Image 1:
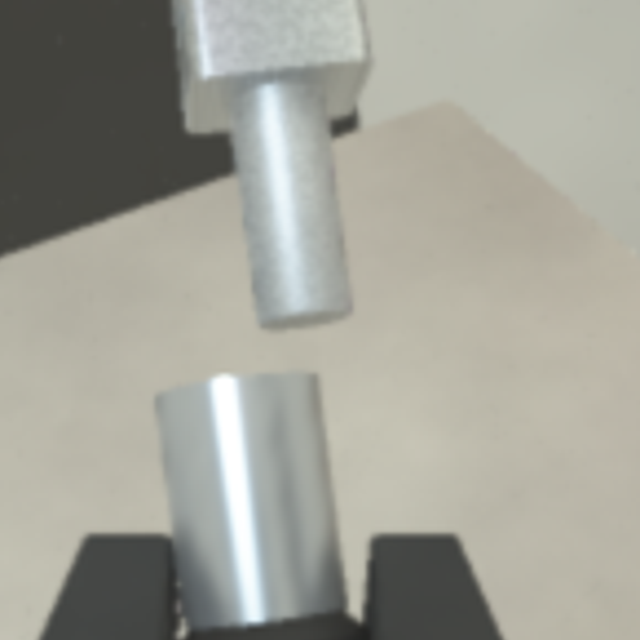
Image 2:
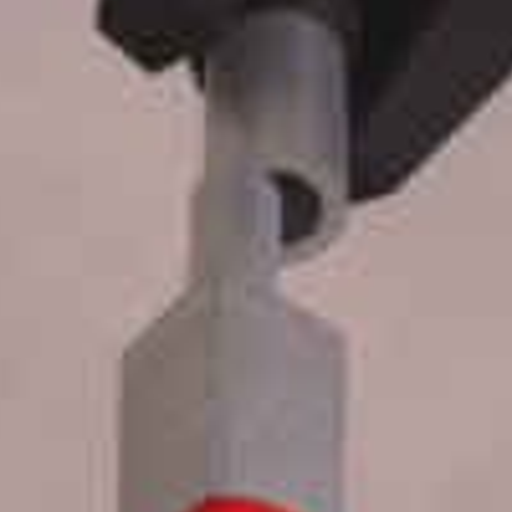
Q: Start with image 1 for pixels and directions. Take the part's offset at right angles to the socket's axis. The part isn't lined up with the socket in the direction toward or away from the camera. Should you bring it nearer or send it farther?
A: Farther

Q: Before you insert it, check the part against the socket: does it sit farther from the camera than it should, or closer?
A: Closer

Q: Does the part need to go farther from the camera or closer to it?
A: Farther from the camera, by 1.4 mm.

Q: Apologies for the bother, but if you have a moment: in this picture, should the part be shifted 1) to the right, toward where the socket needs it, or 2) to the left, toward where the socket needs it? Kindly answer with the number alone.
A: 2

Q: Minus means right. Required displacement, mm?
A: 6.2 mm
